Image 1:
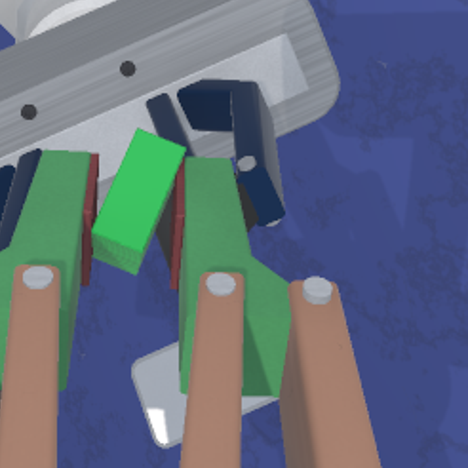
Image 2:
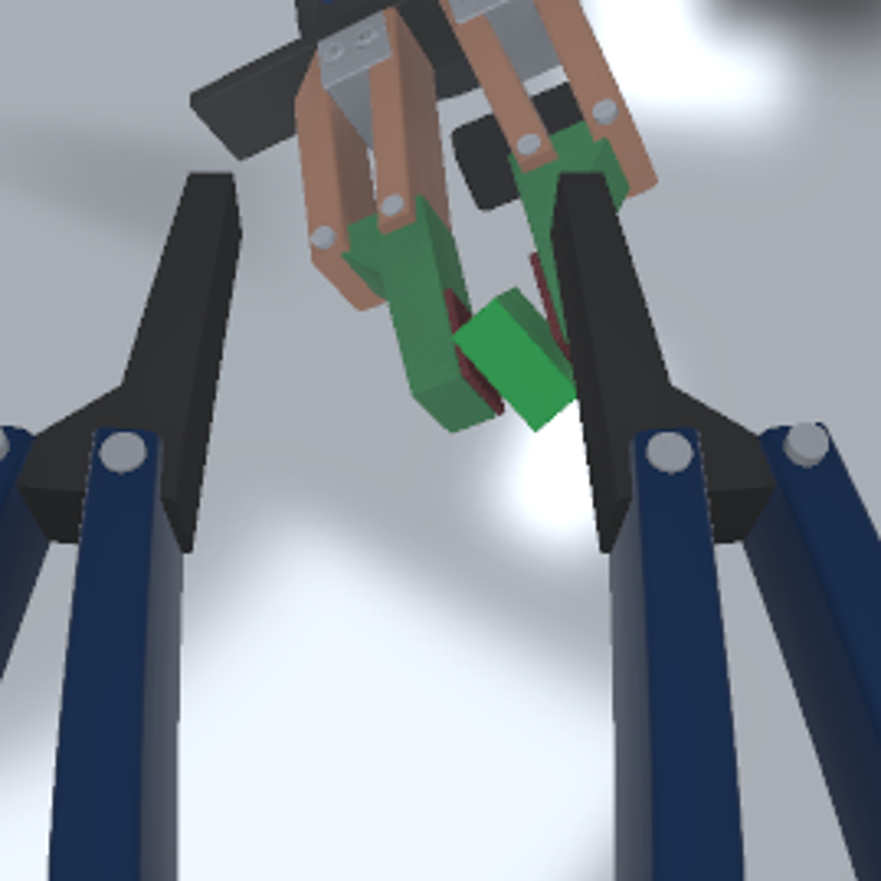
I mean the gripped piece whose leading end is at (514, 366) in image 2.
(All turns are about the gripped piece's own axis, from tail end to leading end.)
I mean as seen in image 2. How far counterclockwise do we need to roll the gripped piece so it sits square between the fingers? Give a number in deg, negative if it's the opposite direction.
-20

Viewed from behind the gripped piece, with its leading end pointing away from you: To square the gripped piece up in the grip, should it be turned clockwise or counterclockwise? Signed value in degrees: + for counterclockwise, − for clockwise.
20

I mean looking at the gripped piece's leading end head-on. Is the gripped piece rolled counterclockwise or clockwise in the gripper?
counterclockwise

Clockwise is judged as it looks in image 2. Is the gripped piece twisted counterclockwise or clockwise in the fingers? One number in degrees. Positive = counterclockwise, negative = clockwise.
20
